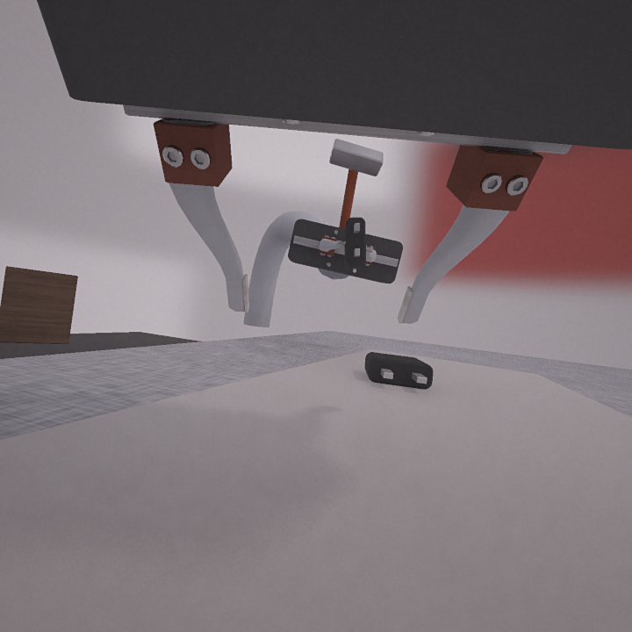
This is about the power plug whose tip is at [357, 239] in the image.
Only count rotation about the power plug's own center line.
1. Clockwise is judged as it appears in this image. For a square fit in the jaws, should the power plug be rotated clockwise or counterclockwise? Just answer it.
clockwise
